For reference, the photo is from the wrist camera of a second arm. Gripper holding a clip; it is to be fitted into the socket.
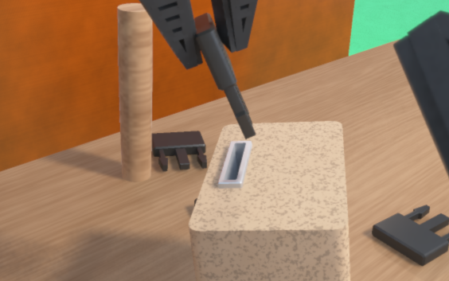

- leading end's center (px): [247, 124]
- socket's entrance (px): [235, 160]
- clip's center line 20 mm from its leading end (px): [228, 81]
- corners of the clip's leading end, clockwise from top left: [238, 115], [248, 111], [256, 135], [245, 139]
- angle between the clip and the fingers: 22 deg
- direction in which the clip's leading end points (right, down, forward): [0.38, 0.88, 0.29]
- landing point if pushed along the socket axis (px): [249, 155]

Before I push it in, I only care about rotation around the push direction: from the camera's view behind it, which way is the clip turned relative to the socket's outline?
Counterclockwise

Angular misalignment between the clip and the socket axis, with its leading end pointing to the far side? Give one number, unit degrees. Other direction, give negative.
-3

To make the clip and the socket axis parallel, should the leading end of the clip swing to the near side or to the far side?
far side

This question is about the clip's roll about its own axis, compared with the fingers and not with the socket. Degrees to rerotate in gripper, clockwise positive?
-16°

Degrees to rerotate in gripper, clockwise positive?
-16°

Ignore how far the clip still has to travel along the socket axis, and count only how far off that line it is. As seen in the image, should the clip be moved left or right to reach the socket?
Left

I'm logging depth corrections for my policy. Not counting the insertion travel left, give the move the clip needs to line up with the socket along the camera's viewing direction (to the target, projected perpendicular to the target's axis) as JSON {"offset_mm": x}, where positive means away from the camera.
{"offset_mm": -3}

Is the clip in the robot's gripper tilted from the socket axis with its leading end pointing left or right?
right

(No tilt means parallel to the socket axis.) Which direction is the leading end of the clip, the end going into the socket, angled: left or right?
right
